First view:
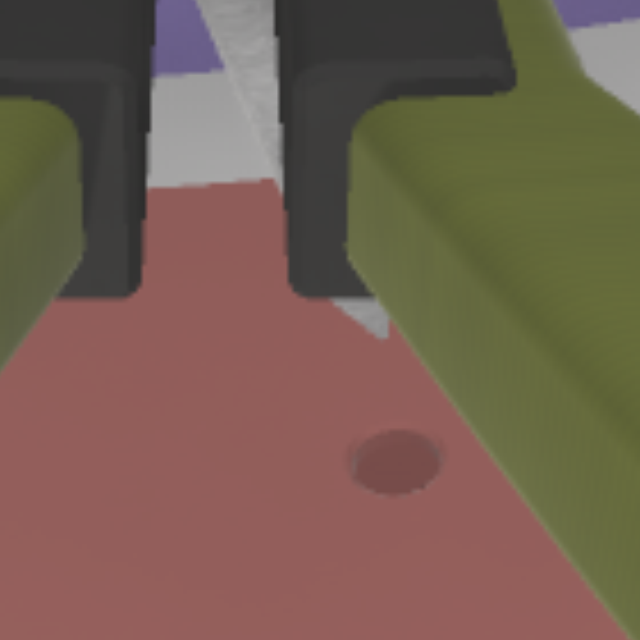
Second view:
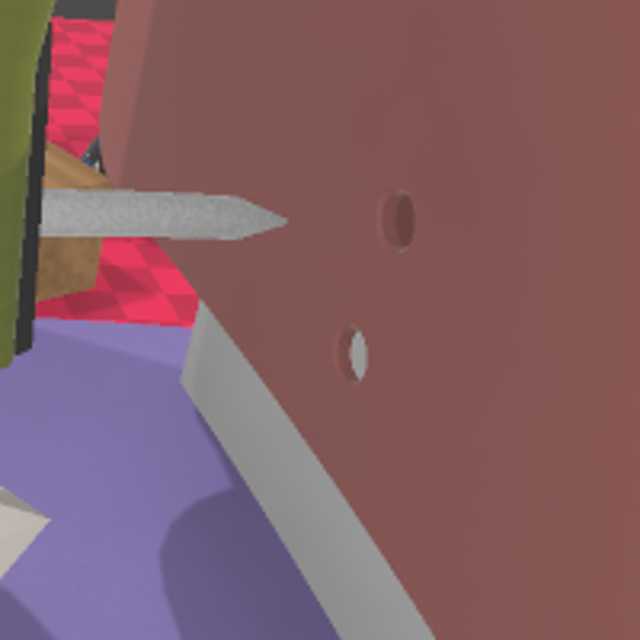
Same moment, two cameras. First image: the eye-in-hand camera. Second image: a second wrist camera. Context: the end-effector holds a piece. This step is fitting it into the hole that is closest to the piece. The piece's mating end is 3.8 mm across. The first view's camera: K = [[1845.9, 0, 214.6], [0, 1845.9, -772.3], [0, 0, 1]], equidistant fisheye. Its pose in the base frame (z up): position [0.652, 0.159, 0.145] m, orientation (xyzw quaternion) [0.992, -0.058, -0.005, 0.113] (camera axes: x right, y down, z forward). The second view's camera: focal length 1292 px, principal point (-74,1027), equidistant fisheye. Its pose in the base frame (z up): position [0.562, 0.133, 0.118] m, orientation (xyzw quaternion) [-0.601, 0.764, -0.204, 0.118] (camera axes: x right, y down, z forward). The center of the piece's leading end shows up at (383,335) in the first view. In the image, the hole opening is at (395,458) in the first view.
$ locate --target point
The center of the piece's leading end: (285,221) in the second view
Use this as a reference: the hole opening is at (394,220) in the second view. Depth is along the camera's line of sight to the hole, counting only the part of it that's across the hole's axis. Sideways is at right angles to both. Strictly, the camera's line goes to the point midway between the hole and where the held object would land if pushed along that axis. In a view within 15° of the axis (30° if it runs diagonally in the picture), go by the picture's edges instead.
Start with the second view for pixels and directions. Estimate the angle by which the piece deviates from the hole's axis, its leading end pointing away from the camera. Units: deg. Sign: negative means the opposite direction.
+12
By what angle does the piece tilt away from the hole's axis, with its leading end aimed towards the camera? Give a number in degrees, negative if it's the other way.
-12
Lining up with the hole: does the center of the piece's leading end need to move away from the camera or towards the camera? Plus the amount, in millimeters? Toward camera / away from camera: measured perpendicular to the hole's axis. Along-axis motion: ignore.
towards, 0.4 mm
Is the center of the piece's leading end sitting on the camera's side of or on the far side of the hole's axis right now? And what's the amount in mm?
far side, 0.4 mm
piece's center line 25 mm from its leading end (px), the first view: (265,64)
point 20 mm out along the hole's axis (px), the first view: (373,241)
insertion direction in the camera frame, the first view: [0.12, 0.97, 0.22]
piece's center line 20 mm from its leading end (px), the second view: (88,213)
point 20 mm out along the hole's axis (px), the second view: (191,209)
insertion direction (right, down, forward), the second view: [0.97, -0.20, 0.17]
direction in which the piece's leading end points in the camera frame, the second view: [0.89, -0.29, 0.34]
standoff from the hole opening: 11.0 mm
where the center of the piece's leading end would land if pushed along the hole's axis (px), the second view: (392,228)
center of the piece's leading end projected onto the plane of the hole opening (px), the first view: (394,447)
